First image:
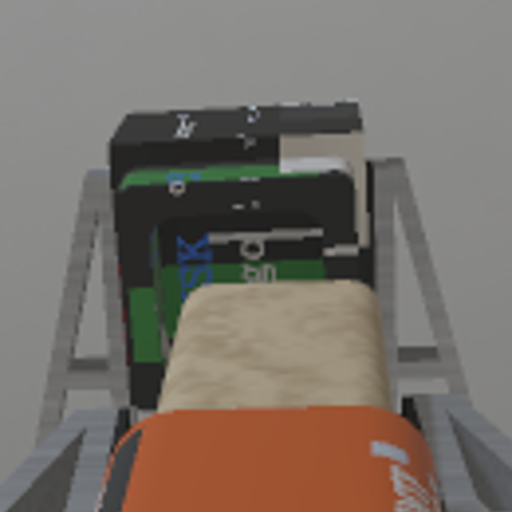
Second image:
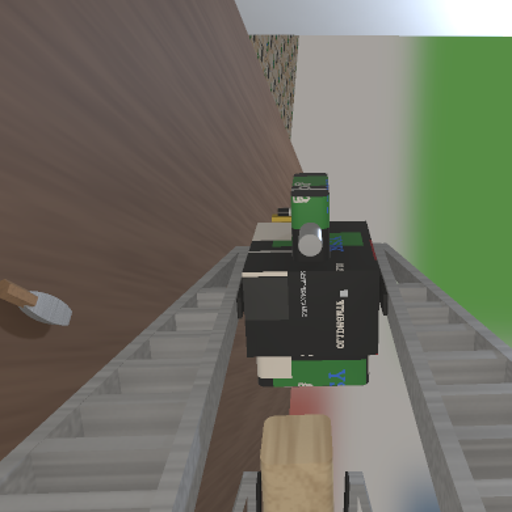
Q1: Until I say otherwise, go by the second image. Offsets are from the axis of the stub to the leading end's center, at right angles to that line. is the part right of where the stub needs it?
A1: yes
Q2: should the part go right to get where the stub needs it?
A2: no
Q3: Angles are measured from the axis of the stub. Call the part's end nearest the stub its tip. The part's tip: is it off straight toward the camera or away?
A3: Away, by 2°.
